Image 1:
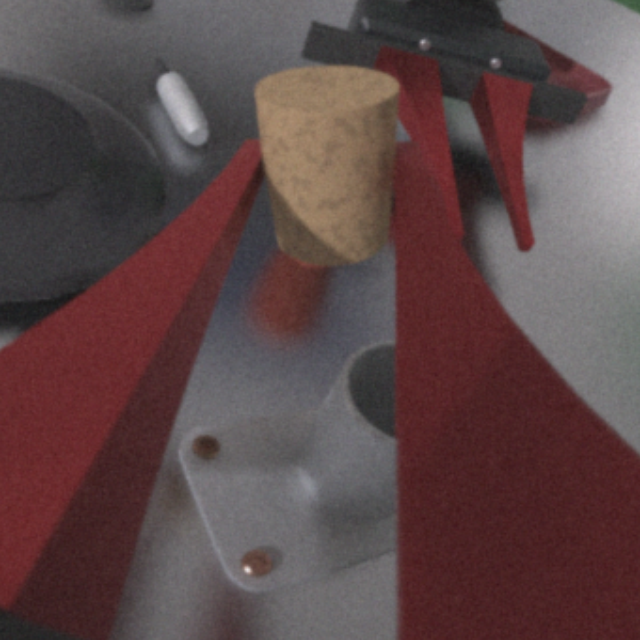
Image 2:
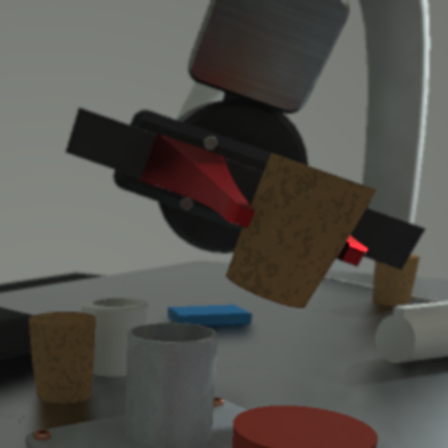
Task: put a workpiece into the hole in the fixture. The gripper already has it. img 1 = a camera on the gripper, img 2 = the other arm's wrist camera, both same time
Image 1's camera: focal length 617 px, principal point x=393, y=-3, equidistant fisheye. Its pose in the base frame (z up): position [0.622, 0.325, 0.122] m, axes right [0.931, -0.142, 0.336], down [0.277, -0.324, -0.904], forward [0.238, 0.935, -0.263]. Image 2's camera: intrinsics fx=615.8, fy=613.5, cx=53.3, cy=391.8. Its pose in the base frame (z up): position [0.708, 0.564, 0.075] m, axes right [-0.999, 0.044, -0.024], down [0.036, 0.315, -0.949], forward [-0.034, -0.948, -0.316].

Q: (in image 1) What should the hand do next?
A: Swing the workpiece's back end 21 degrees right, pivoting on its bottom. Move the workpiece 26 mm right and 14 mm towards the camera. Then push it straight in.
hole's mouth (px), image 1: x=410, y=392
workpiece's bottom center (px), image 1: x=332, y=234
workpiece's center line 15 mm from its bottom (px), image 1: x=329, y=163
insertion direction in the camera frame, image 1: [-0.34, 0.90, 0.26]
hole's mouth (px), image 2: x=171, y=331
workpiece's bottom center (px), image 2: x=265, y=290
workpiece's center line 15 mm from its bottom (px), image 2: x=293, y=232
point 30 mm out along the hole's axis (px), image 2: x=175, y=225
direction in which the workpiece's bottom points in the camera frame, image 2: [-0.30, 0.85, 0.43]
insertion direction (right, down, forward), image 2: [0.02, 0.95, 0.32]
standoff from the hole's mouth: 15 mm
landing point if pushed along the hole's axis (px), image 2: x=260, y=349
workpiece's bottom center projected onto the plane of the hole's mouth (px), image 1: x=310, y=289
